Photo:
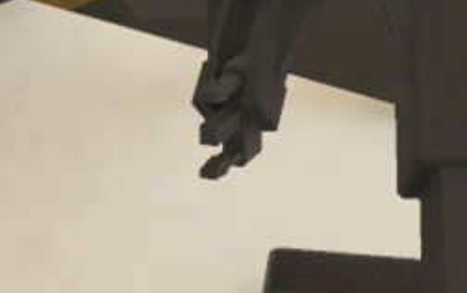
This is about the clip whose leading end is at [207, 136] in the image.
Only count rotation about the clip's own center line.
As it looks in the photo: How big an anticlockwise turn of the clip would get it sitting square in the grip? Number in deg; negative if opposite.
9
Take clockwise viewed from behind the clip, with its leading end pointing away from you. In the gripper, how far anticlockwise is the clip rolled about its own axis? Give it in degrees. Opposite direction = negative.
9
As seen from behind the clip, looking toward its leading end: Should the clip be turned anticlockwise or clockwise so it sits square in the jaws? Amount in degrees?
Clockwise, 9 deg
